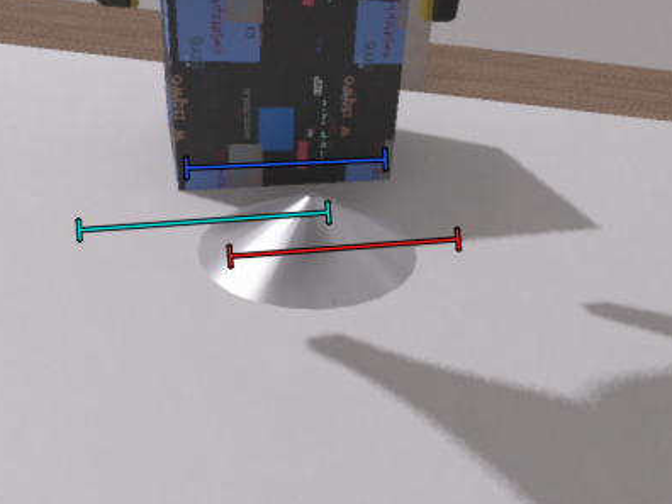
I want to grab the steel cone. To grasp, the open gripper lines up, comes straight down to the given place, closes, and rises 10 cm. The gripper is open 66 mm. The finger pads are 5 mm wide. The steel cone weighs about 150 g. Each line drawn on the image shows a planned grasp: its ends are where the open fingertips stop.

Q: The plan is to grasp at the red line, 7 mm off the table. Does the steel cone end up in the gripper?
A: No
